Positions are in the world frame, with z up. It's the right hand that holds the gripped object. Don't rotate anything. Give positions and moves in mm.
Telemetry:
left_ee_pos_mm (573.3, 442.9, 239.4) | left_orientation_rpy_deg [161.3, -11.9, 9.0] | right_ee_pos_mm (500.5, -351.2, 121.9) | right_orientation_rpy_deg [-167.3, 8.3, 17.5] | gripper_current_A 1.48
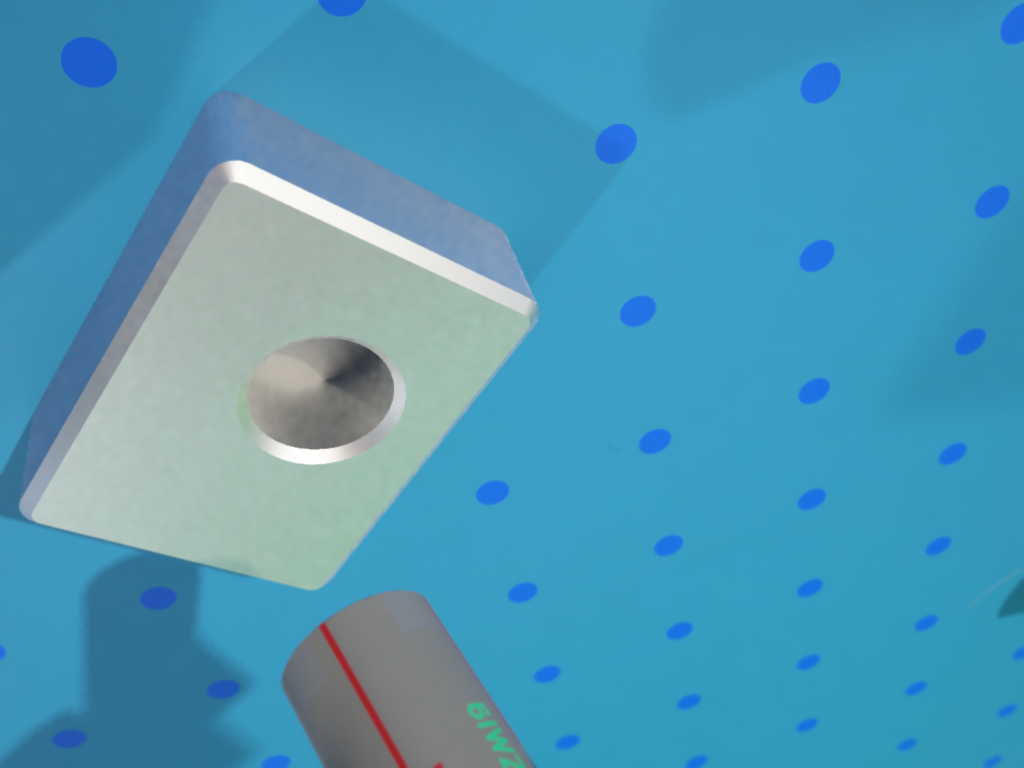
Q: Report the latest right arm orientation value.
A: [-167.3, 8.3, 17.5]
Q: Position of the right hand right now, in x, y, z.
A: (500.5, -351.2, 121.9)
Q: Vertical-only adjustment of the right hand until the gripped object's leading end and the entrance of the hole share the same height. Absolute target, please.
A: (500.5, -351.2, 90.5)
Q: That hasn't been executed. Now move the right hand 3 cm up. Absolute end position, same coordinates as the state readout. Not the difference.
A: (500.5, -351.2, 151.9)
